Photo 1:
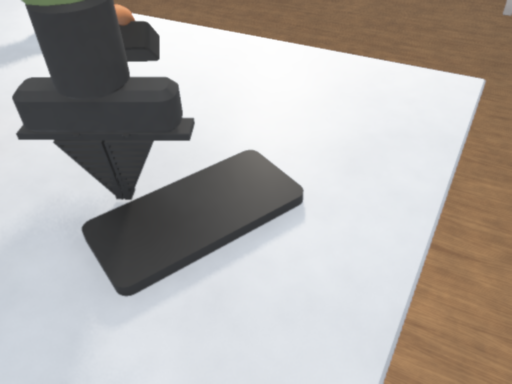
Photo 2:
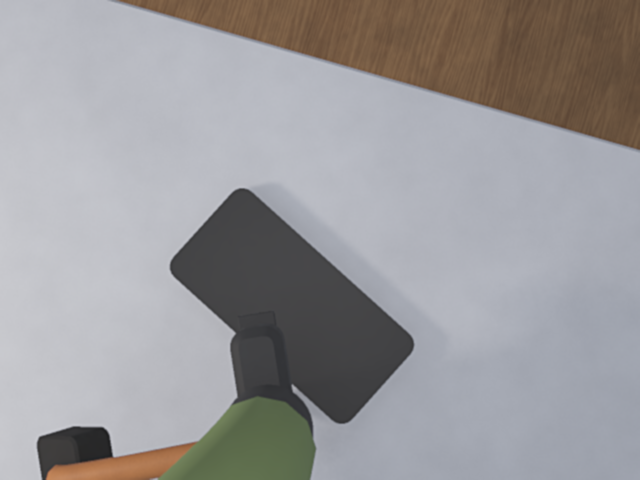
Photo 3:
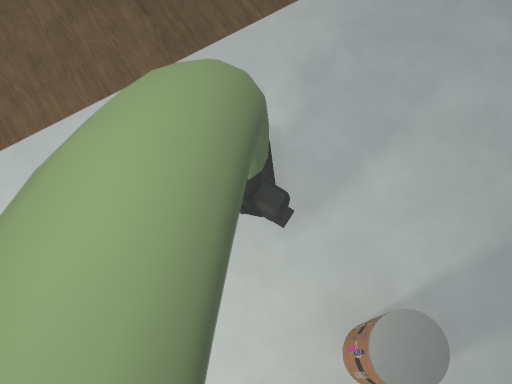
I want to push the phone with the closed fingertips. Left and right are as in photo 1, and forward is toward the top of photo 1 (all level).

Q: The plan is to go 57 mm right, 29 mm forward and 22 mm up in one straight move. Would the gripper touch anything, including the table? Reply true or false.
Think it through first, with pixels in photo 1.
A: Path of the gripper's tip: (126, 194) to (199, 147)
Height above the table: 4 mm to 26 mm
Nothing is in the way.
Answer: false
